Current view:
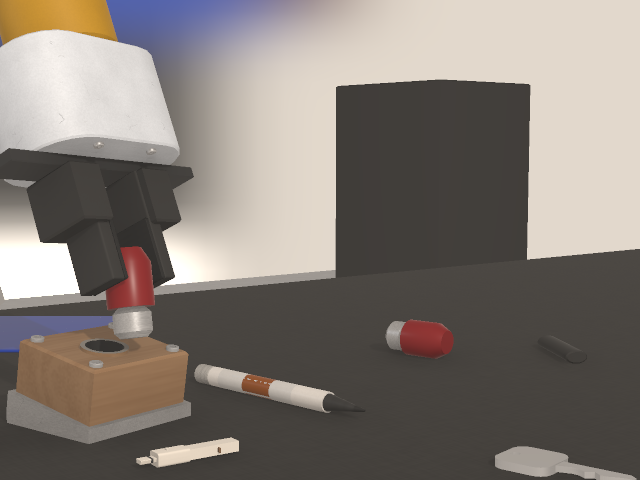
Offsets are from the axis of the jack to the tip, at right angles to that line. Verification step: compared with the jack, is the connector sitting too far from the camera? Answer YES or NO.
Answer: NO
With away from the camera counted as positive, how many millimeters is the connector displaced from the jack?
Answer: -7 mm
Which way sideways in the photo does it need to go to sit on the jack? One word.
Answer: left
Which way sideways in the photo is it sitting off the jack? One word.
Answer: right
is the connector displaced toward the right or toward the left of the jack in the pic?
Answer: toward the right
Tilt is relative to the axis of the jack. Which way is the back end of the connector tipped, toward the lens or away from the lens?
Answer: Away from the lens
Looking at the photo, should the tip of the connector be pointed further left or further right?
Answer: It should be pointed further left.
